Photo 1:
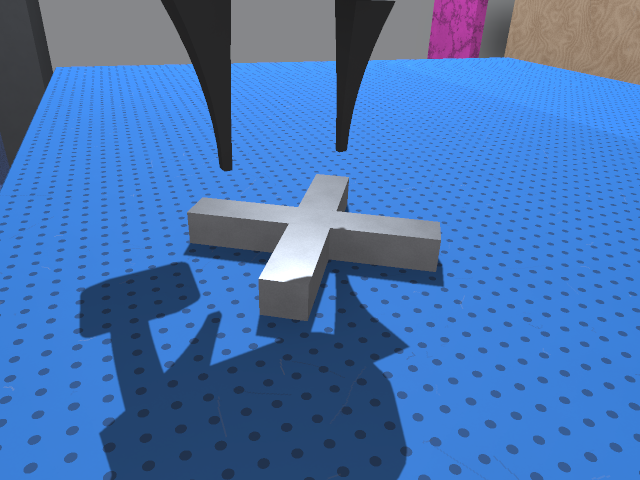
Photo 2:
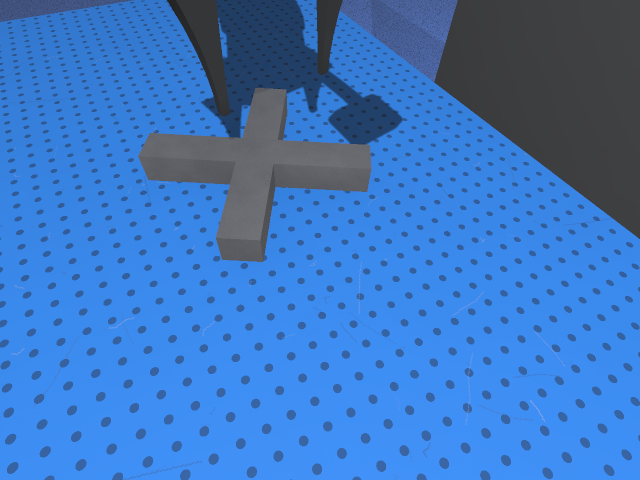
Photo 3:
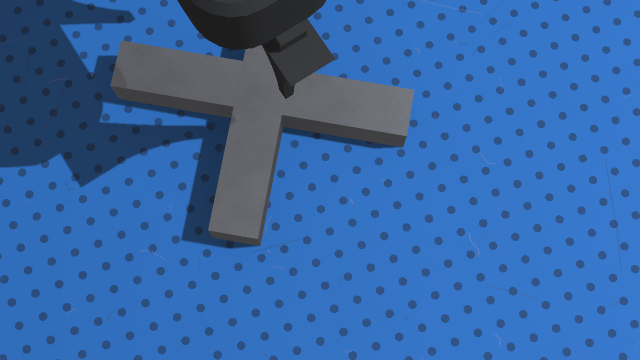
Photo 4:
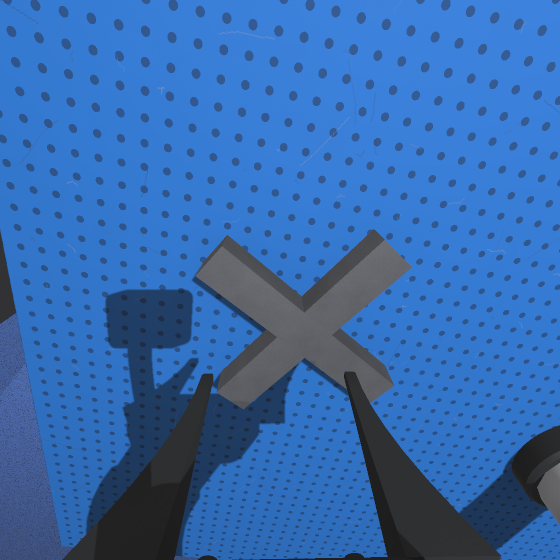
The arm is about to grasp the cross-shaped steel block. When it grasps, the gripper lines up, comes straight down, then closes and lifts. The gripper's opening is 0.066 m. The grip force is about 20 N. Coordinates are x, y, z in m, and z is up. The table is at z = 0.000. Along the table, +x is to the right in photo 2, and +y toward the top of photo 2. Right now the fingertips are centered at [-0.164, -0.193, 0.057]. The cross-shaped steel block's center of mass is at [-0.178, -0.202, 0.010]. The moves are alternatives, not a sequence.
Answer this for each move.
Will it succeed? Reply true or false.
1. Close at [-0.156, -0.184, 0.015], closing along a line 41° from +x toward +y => false
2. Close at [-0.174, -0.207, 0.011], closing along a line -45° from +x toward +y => true
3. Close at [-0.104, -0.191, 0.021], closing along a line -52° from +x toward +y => false
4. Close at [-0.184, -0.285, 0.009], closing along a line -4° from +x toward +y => false
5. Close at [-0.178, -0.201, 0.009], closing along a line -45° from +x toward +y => true
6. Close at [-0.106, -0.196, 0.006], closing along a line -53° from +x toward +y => false
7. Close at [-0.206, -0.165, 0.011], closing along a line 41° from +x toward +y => false
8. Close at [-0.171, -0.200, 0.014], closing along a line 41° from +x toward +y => true
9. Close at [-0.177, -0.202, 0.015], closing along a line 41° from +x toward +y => true
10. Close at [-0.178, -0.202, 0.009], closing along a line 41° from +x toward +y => true
